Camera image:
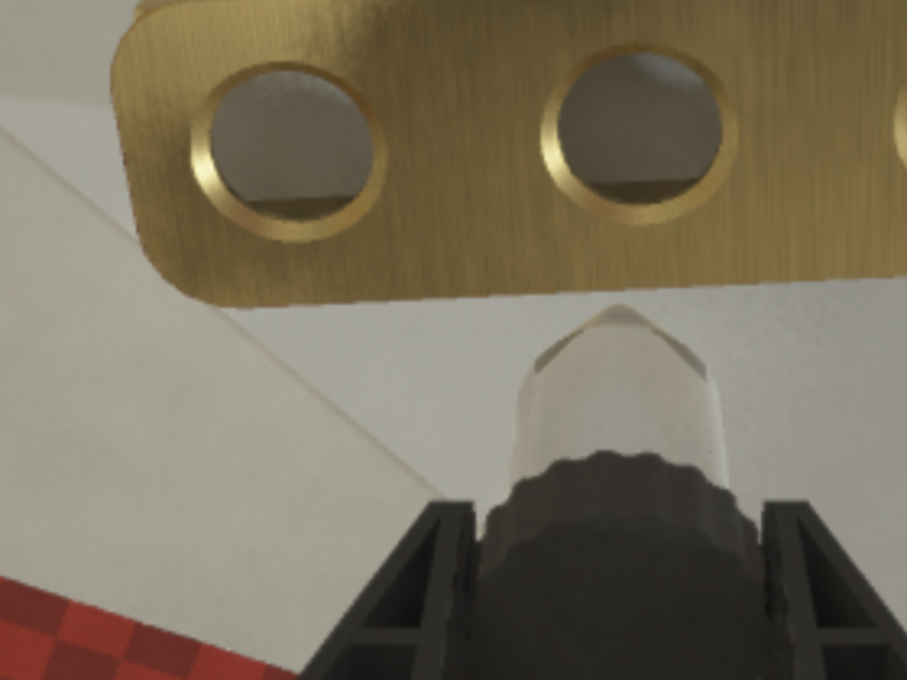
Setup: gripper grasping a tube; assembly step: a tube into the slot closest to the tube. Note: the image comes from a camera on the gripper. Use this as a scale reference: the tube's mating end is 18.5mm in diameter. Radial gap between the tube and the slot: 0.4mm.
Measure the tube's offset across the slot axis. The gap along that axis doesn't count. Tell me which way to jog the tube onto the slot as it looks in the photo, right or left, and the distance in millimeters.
Right, 3 millimeters
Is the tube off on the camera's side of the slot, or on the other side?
the other side
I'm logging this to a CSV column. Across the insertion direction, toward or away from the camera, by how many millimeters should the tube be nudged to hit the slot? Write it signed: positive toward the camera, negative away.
5
